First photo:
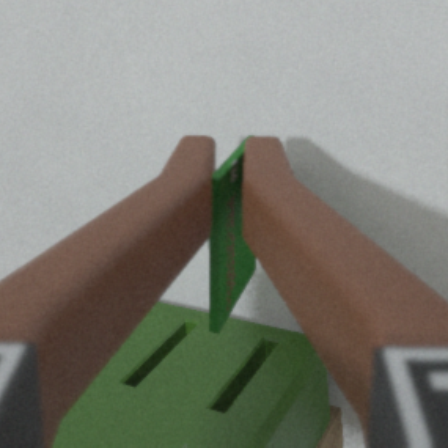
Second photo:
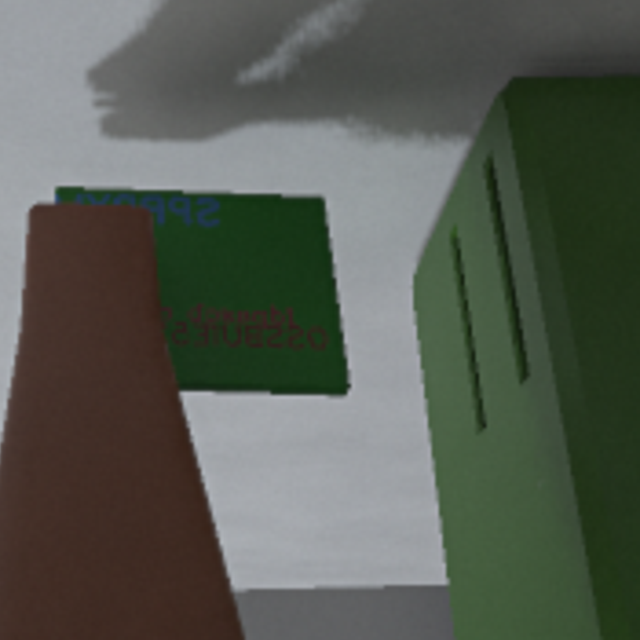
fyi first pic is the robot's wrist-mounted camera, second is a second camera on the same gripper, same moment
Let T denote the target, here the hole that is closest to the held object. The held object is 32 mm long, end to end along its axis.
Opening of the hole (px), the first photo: (246, 371)
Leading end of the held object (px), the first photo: (234, 299)
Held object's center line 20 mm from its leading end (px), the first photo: (234, 210)
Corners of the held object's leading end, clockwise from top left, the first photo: (246, 269), (255, 270), (219, 334), (209, 332)
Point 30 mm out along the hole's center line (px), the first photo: (234, 244)
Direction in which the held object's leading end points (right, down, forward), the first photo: [-0.01, 0.97, 0.25]
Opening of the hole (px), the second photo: (505, 263)
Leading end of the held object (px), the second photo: (335, 291)
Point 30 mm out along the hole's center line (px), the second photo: (240, 264)
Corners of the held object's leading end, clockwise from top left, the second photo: (324, 196), (351, 387), (347, 396), (321, 206)
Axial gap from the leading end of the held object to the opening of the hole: 2.0 cm
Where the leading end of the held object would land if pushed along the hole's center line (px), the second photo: (511, 291)
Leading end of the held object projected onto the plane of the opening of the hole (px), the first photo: (242, 382)
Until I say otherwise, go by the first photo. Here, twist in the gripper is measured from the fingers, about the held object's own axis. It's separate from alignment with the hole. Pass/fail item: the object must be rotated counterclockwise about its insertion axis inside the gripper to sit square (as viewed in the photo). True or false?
True
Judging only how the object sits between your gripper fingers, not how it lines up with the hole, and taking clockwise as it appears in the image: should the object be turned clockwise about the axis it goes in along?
No
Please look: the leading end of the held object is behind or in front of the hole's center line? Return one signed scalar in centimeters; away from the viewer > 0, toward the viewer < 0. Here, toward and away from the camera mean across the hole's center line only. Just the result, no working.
-0.3
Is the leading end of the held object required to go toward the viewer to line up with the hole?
No
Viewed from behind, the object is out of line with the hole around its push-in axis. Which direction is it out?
Counterclockwise
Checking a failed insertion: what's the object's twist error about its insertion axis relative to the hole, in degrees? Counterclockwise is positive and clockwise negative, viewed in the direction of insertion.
10°
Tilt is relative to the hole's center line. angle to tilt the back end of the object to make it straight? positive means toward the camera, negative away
-3°
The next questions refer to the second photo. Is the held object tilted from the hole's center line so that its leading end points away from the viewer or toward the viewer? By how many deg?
6 deg away
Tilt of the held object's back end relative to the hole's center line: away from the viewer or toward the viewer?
Toward
